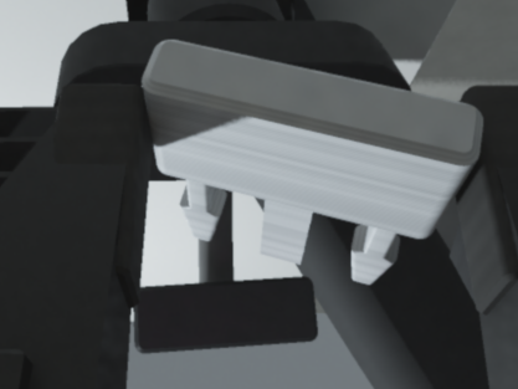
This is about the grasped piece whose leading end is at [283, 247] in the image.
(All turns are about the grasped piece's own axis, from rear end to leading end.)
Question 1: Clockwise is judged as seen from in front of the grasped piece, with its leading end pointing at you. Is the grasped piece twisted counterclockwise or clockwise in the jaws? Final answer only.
Counterclockwise

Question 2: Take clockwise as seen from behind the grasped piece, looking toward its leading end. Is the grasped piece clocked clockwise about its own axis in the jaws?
Yes

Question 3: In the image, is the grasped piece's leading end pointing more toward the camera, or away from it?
Away

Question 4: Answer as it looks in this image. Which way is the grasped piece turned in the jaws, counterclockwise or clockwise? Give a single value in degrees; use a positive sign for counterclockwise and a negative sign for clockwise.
-15
